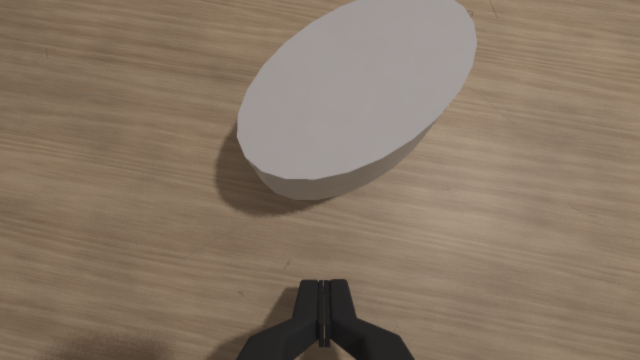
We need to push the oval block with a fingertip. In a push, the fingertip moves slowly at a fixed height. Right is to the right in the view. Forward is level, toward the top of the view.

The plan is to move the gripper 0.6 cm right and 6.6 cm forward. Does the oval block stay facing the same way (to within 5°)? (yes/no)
no

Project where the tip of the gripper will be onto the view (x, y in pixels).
[336, 141]

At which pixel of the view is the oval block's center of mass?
[355, 101]

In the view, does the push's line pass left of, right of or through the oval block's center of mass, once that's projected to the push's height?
Left of it
